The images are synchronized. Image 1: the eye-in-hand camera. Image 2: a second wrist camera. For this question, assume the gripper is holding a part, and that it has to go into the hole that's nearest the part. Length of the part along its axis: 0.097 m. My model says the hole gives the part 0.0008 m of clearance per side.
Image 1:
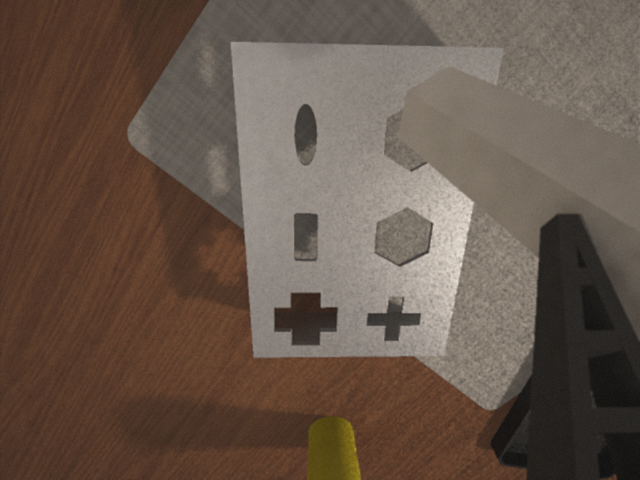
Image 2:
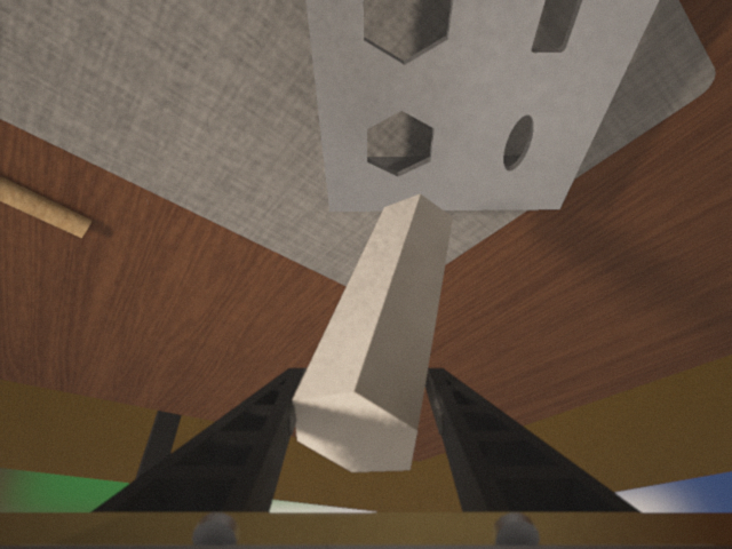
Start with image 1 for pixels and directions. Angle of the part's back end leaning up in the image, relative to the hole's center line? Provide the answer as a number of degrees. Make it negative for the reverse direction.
-10
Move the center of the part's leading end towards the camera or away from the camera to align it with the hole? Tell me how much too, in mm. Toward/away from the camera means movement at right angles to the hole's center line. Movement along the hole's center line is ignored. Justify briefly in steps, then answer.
Image 1: tip at [436, 114], hole at [415, 137]
Image 2: tip at [416, 229], hole at [399, 146]
Let g be the gap along the axis, d the offset away from image 1's camera, and s the offset downward in image 1
s ≈ -11.1 mm
In image 1 it looks 3.2 mm out along the axis: 0.3 g + 0.95 d + 0.09 s = 3.2
In image 2 it looks 33.9 mm out along the axis: 0.55 g - 0.32 d - 0.77 s = 33.9
Solving: g = 41.1 mm, d = -8.6 mm
=> away, 8.6 mm
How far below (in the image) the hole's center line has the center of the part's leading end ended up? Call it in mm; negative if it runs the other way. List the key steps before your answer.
Tip at [436, 114], hole at [415, 137]
Gap along the axis ≈ 40.8 mm
Pushed straight in, it lands at [407, 108]
Its miss has a component of 24.8 px up in the image
Scale that way ≈ 2.23 px/mm
Offset = 24.8 / 2.23 = 11.1 mm
=> -11.1
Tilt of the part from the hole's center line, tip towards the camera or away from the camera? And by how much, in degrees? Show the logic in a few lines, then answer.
Tip at [436, 114]
50 mm back along its center line: [535, 176]
If it were straight, that would be at [506, 126]
The difference has a component of 55.6 px away from the camera
At about 3.7 px/mm, that's 55.6 / 3.7 = 15.0 mm
Its back end leans asin(15.0 / 50) = 17° that way, so its tip points towards the camera
=> towards, 17 degrees
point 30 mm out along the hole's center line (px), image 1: [435, 146]
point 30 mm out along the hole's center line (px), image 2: [403, 188]
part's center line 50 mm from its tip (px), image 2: [392, 305]
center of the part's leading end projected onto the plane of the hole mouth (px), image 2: [409, 169]
